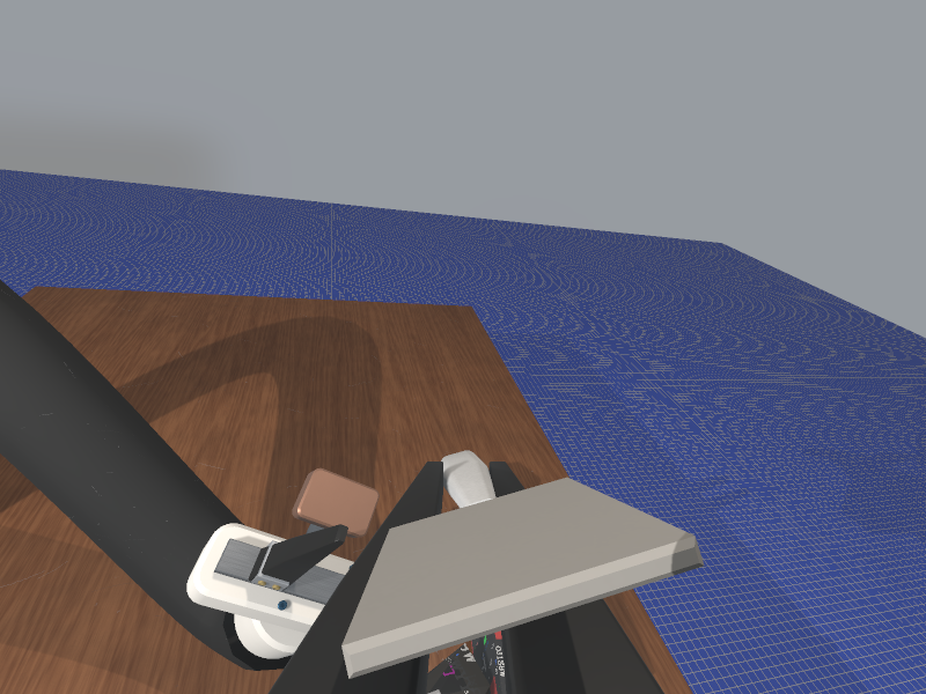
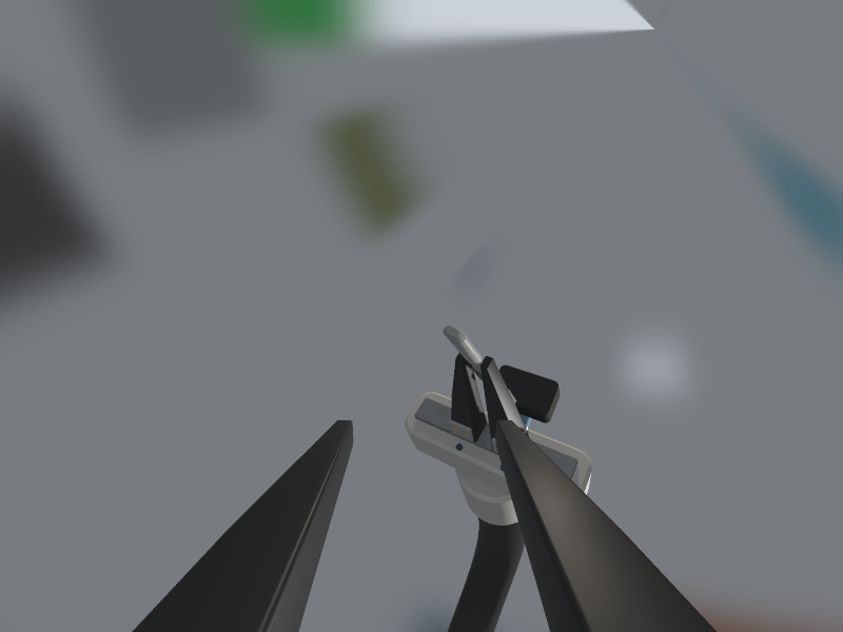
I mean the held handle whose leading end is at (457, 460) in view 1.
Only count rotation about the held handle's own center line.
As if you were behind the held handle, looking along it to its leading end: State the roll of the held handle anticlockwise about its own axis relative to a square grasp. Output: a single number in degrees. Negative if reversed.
15
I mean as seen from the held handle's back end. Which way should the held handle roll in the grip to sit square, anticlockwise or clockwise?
Clockwise
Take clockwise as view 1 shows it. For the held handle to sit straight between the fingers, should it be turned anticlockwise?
No
